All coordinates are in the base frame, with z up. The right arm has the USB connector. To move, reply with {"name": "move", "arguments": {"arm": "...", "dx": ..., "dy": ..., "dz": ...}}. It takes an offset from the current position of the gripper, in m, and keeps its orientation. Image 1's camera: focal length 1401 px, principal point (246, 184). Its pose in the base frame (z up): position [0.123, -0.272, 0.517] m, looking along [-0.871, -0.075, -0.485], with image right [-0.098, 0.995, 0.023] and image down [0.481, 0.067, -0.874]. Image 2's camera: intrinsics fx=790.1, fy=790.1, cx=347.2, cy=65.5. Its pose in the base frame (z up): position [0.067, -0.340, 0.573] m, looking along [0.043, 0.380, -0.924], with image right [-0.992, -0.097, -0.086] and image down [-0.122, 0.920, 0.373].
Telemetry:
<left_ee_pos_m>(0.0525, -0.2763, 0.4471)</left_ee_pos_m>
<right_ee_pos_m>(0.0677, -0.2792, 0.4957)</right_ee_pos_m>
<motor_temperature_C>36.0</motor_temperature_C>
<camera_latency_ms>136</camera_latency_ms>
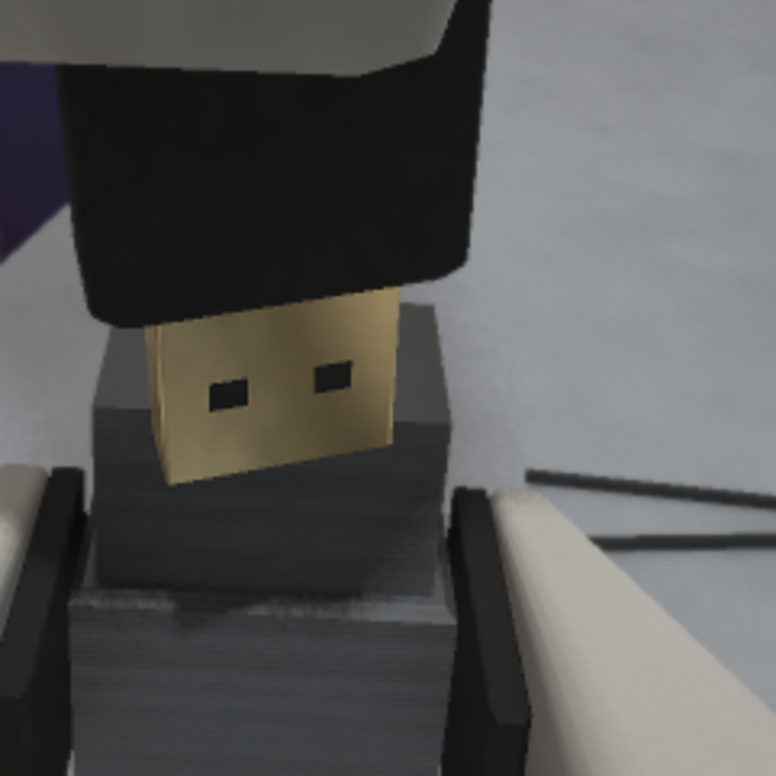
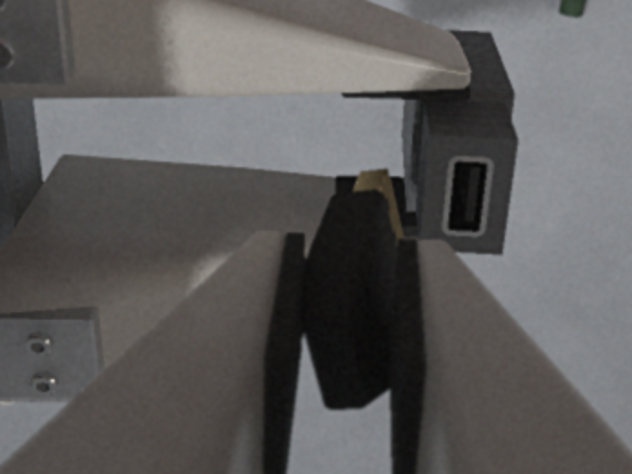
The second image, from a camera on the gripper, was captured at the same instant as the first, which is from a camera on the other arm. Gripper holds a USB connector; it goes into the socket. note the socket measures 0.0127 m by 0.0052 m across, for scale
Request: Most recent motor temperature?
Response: 36.0 C
